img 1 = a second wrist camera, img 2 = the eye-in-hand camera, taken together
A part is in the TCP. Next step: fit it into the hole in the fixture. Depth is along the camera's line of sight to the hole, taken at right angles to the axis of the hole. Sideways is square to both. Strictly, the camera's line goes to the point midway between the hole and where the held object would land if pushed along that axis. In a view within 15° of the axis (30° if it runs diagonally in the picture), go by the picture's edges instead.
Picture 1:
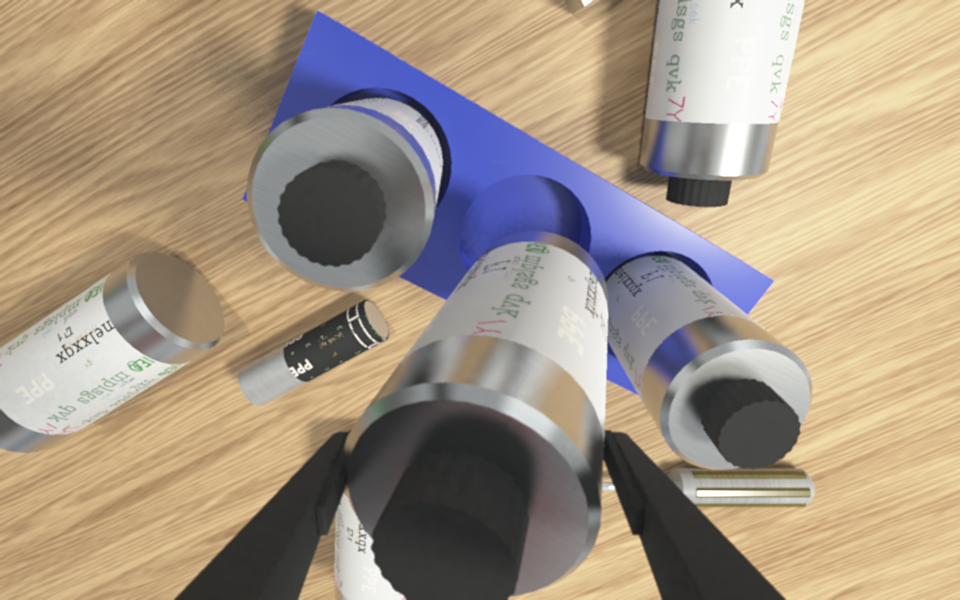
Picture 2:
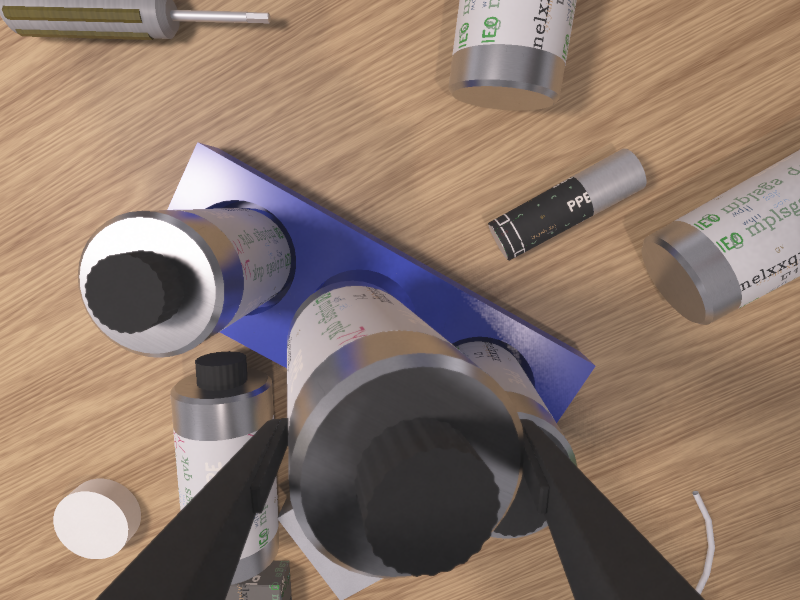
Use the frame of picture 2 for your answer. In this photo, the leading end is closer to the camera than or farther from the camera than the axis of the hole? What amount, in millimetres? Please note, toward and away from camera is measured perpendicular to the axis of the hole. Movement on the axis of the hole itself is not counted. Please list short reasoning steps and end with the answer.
Picture 2: leading end at (350, 341), hole at (360, 326)
Picture 1: leading end at (536, 297), hole at (525, 241)
Let g be the gap along the axis, d the offset away from picture 2's camera, and s the offset to the right in picture 2
s ≈ -1.3 mm
In picture 2 it looks 6.8 mm out along the axis: 0.27 g + 0.96 d + 0.01 s = 6.8
In picture 1 it looks 18.7 mm out along the axis: 0.3 g - 0.62 d - 0.73 s = 18.7
Solving: g = 46.7 mm, d = -6.0 mm
Answer: Closer, 6.0 mm
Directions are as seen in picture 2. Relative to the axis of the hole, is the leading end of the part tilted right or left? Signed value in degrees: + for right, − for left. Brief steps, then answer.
Leading end at (350, 341)
50 mm back along its center line: (372, 387)
If it were straight, that would be at (325, 390)
The difference has a component of 41.2 px right
At about 3.53 px/mm, that's 41.2 / 3.53 = 11.7 mm
Its back end leans asin(11.7 / 50) = 14° that way, so its leading end points left
Answer: -14
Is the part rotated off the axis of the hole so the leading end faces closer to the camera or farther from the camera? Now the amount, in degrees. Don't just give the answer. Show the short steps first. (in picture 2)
Leading end at (350, 341)
50 mm back along its center line: (372, 387)
If it were straight, that would be at (325, 390)
The difference has a component of 20.5 px closer to the camera
At about 3.32 px/mm, that's 20.5 / 3.32 = 6.2 mm
Its back end leans asin(6.2 / 50) = 7° that way, so its leading end points farther from the camera
Answer: Farther, 7°
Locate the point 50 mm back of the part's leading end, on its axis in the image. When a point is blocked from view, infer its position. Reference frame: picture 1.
(510, 370)
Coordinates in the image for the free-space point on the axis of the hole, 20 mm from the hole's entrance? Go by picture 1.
(531, 256)
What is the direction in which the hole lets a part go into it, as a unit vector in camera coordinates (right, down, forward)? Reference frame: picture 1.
[-0.04, -0.38, 0.92]
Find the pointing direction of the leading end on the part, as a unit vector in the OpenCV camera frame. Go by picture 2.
[-0.23, -0.18, 0.96]
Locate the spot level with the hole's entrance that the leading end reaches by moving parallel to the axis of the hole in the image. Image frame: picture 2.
(363, 313)
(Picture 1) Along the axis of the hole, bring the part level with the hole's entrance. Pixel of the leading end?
(521, 255)
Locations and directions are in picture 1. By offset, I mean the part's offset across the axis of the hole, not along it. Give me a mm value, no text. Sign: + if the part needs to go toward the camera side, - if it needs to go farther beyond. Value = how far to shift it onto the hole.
5.1
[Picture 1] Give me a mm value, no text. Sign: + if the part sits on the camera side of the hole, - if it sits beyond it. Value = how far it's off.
-5.1
